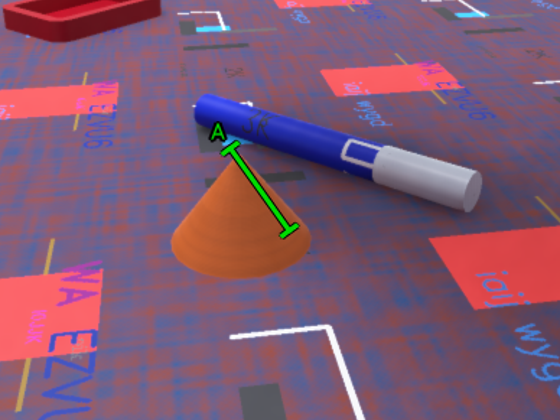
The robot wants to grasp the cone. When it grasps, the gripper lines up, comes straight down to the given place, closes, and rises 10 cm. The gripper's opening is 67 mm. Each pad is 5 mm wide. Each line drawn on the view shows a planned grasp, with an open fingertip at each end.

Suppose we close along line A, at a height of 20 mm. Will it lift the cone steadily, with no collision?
No.
